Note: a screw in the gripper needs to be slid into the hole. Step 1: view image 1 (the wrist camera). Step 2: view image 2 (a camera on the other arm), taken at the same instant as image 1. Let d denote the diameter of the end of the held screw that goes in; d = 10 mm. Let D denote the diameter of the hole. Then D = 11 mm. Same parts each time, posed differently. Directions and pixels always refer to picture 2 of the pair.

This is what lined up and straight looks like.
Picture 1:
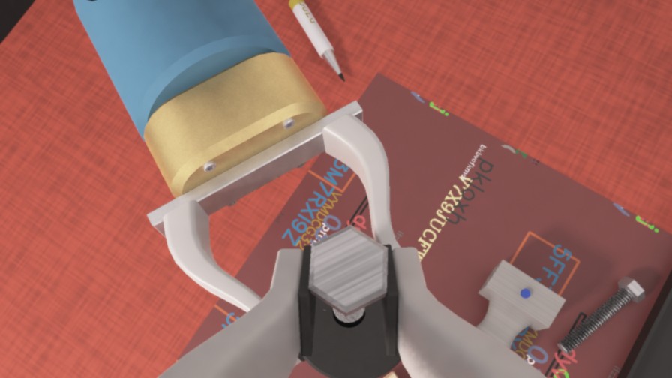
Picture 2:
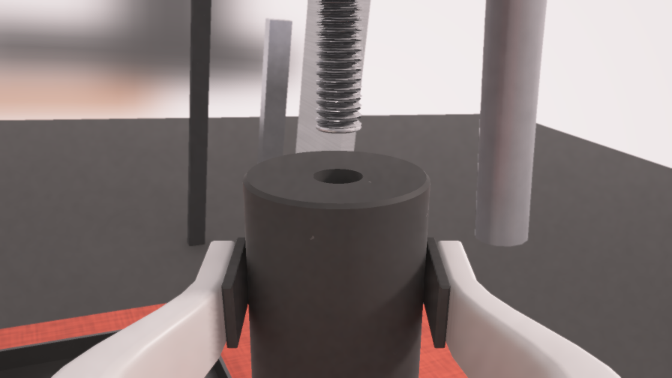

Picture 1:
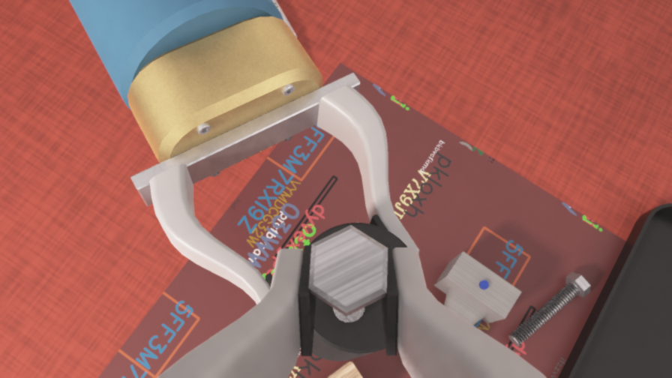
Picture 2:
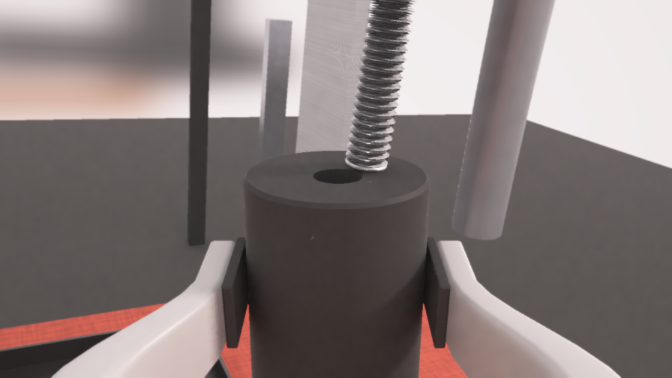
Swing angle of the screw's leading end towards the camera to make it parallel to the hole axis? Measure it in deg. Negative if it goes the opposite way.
3
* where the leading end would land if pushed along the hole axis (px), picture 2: (365, 168)
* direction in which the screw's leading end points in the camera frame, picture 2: [-0.13, 0.92, 0.37]

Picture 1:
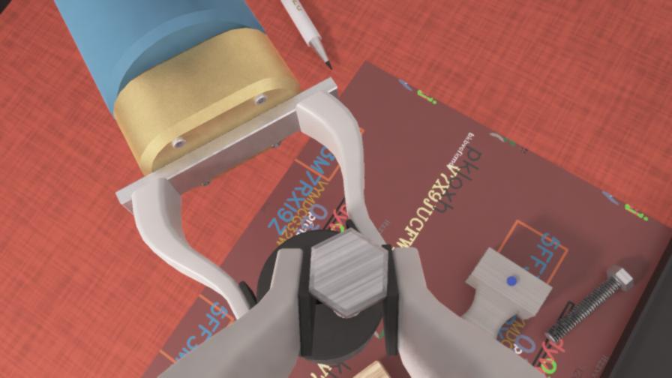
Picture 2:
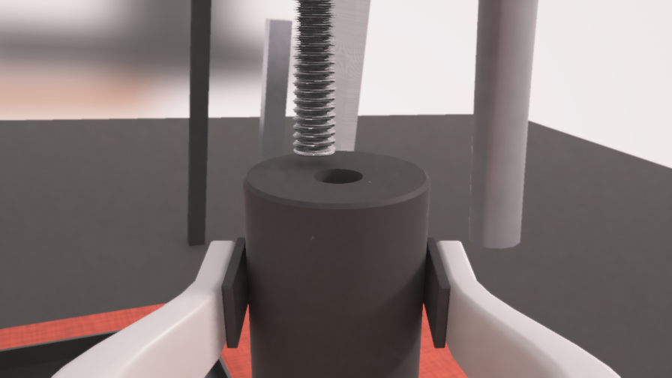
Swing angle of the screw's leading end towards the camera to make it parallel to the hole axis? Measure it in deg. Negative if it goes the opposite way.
-2
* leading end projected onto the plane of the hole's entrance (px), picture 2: (314, 164)
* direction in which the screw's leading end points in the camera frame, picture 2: [-0.01, 0.96, 0.29]

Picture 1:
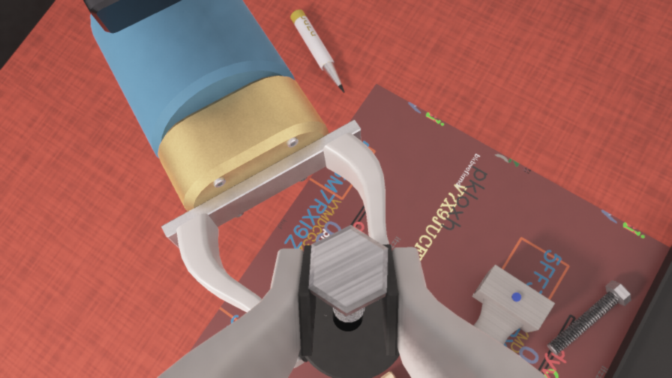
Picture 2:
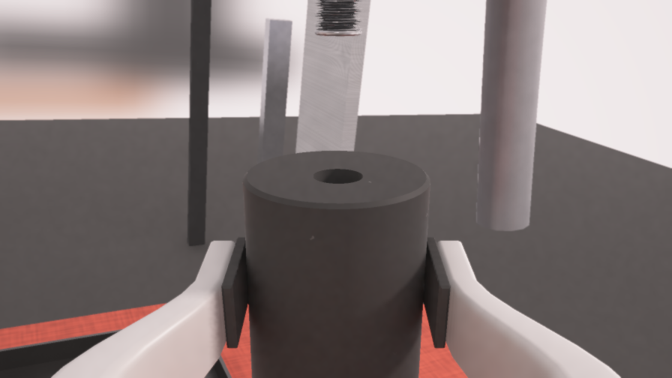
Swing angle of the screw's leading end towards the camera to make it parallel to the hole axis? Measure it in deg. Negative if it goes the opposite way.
0
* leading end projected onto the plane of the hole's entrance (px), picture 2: (337, 175)
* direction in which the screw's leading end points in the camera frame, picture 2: [-0.01, 0.95, 0.31]

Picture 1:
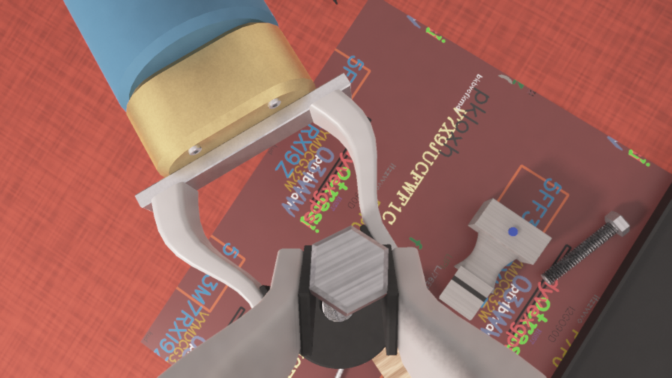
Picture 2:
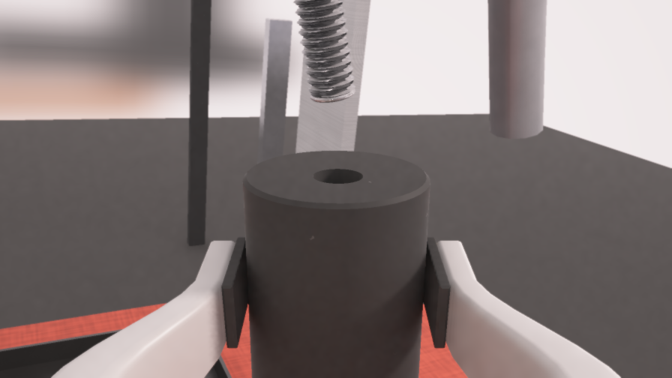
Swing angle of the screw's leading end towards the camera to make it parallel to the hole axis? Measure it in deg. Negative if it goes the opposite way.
8
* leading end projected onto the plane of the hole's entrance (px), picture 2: (332, 175)
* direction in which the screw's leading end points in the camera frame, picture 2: [0.14, 0.88, 0.45]

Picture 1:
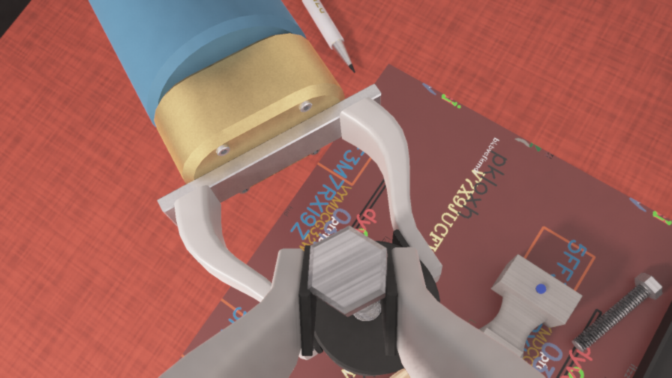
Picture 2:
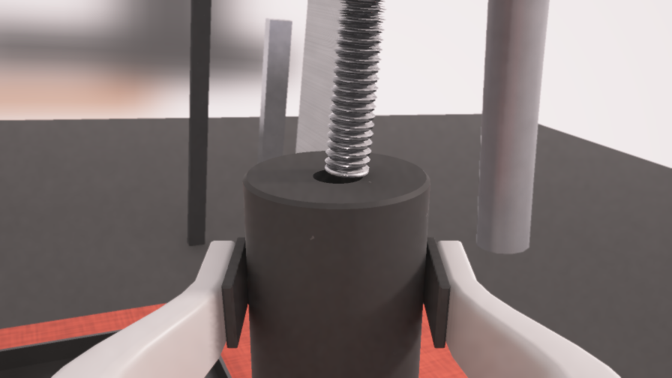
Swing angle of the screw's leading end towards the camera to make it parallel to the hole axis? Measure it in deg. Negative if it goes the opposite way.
2
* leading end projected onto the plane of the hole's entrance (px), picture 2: (346, 174)
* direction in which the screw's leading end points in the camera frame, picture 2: [-0.09, 0.93, 0.35]
